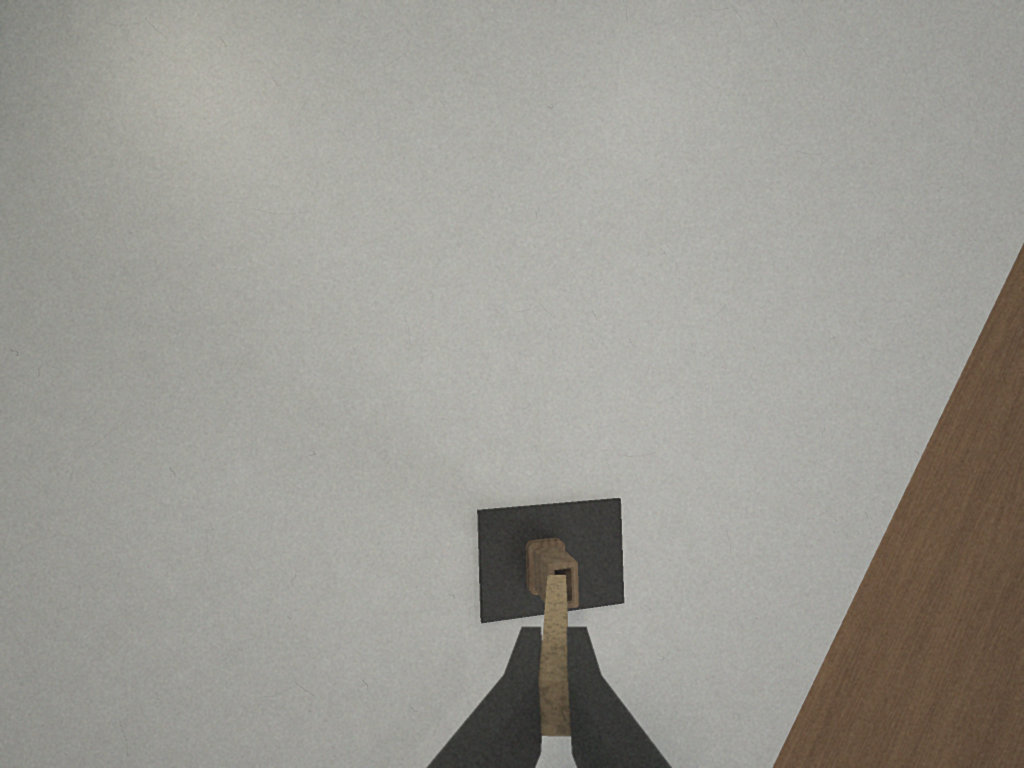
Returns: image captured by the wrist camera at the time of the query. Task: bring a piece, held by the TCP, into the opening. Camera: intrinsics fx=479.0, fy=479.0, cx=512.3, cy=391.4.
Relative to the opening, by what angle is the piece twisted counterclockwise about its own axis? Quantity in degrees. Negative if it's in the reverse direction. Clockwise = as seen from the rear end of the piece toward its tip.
1
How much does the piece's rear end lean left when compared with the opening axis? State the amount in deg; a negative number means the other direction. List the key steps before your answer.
Tip at (557, 592)
50 mm back along its center line: (555, 672)
If it were straight, that would be at (622, 670)
The difference has a component of 62.8 px left
At about 3.82 px/mm, that's 62.8 / 3.82 = 16.4 mm
Its rear end leans asin(16.4 / 50) = 19° that way, so its tip points right
Answer: 19
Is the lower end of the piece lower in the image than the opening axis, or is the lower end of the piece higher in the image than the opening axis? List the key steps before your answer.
Tip at (557, 592), opening at (563, 586)
Gap along the axis ≈ 13.3 mm
Pushed straight in, it lands at (546, 578)
Its miss has a component of 9.3 px up in the image
Scale that way ≈ 2.66 px/mm
Offset = 9.3 / 2.66 = 3.5 mm
Answer: higher
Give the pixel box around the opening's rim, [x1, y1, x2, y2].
[554, 568, 572, 603]
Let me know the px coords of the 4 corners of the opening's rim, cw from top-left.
(554, 570), (571, 568), (572, 601), (555, 603)
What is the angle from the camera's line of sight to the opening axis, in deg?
28
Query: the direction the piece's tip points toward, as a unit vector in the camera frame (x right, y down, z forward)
[0.10, 0.02, 0.99]
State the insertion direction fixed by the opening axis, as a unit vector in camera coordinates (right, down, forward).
[-0.23, 0.02, 0.97]
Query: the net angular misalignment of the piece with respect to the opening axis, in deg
19
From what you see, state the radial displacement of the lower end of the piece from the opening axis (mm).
7.8
